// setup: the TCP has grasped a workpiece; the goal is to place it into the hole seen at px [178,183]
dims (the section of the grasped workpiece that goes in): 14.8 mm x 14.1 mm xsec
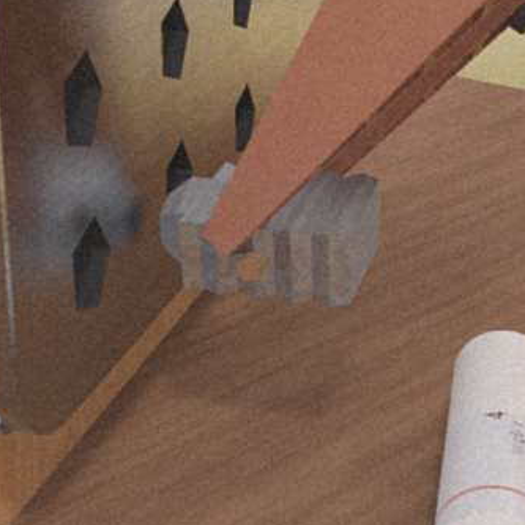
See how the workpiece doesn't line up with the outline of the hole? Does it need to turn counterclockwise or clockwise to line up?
clockwise

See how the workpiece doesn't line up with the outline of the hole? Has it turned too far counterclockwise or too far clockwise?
counterclockwise

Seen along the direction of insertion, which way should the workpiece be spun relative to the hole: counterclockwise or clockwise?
It should be spun clockwise.

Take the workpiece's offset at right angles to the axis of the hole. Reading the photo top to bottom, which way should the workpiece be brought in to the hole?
Toward the top

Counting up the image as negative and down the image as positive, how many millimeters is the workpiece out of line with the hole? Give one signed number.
+6.7 mm

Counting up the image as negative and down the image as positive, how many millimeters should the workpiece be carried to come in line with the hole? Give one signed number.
-6.7 mm

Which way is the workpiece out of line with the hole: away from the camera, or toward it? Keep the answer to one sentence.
It is out of line toward the camera.
